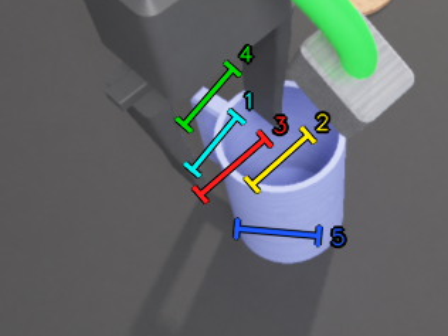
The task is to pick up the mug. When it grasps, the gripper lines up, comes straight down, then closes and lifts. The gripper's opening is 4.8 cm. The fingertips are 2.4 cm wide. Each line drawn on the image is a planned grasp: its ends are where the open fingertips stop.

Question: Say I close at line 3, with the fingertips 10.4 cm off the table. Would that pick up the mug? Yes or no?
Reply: No
